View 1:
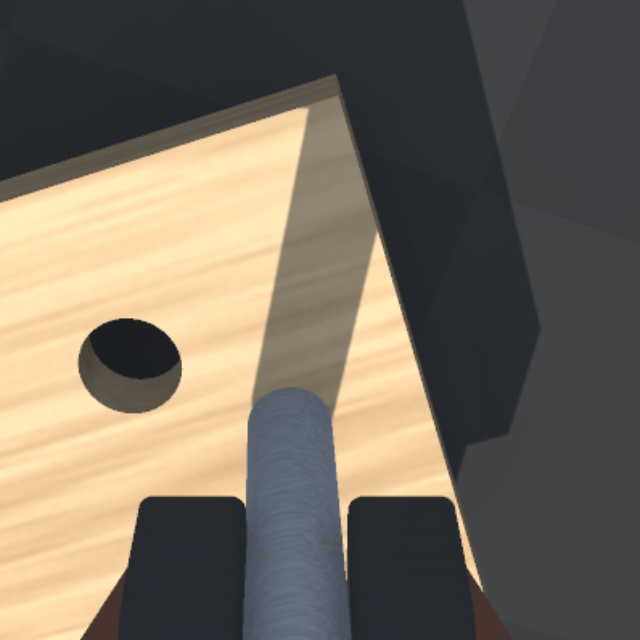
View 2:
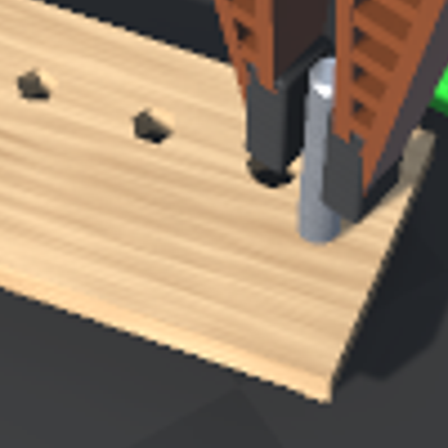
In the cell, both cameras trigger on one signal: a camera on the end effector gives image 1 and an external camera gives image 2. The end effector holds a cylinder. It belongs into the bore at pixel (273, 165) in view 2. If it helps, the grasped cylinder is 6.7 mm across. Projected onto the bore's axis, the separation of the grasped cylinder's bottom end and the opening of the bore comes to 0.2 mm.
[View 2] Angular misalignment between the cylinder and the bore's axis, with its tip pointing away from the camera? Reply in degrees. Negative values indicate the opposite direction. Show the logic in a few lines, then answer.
If it were straight, the cylinder would be seen about 33° from end-on
It's seen about 32° from end-on
Its back end leans 33 - 32 = 1° towards the camera, so its tip points away from the camera
Answer: 1

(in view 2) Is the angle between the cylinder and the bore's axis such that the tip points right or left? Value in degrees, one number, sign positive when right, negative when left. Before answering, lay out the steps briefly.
Tip at (318, 228)
30 mm back along its center line: (330, 115)
If it were straight, that would be at (328, 111)
The difference has a component of 1.9 px right
At about 7.02 px/mm, that's 1.9 / 7.02 = 0.3 mm
Its back end leans asin(0.3 / 30) = 1° that way, so its tip points left
Answer: -1

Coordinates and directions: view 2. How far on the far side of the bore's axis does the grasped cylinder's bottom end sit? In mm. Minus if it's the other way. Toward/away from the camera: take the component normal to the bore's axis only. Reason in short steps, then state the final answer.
View 2: tip at (318, 228), bore at (273, 165)
View 1: tip at (289, 421), bore at (130, 366)
Let g be the gap along the axis, d the offset away from view 2's camera, and s the offset to the right in view 2
s ≈ 7.6 mm
In view 2 it looks -9.0 mm out along the axis: 0.57 g + 0.82 d - 0.01 s = -9.0
In view 1 it looks 1.0 mm out along the axis: 0.43 g - 0.57 d - 0.7 s = 1.0
Solving: g = 0.1 mm, d = -11.0 mm
Answer: -11.0

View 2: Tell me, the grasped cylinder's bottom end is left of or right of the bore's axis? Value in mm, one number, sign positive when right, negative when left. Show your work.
Tip at (318, 228), bore at (273, 165)
Gap along the axis ≈ 0.2 mm
Pushed straight in, it lands at (318, 228)
Its miss has a component of 49.2 px right
Scale that way ≈ 6.48 px/mm
Offset = 49.2 / 6.48 = 7.6 mm
Answer: 7.6
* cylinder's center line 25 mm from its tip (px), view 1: (295, 599)
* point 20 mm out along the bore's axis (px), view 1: (99, 492)
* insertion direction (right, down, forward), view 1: [0.00, -0.52, 0.85]
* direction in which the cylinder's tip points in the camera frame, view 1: [-0.02, -0.53, 0.84]
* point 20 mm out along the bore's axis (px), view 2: (277, 88)
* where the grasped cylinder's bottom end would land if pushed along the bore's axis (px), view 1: (289, 420)
